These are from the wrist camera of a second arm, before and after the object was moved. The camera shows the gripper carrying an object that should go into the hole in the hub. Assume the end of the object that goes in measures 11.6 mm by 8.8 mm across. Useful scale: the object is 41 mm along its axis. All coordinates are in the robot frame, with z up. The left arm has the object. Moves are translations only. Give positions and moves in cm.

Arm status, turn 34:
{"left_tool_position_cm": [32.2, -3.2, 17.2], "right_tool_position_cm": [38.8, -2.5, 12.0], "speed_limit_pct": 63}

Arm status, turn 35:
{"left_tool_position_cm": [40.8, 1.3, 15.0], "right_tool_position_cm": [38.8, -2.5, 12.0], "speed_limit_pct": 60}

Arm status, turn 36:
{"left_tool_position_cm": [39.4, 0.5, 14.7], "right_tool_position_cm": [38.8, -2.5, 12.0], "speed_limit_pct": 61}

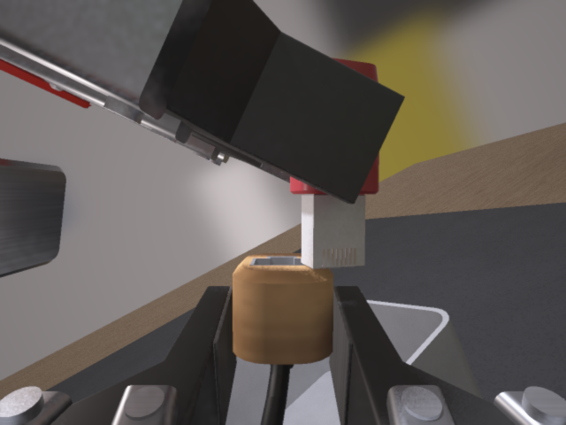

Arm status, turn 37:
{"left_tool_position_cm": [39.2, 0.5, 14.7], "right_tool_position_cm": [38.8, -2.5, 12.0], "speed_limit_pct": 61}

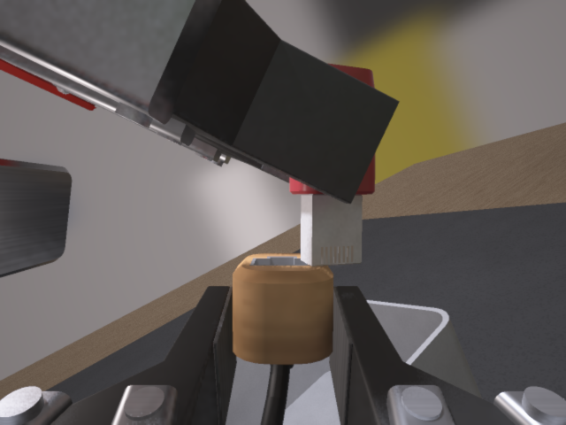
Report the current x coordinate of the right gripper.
38.8 cm
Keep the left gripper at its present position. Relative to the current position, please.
[0.0, 0.0, 0.0]
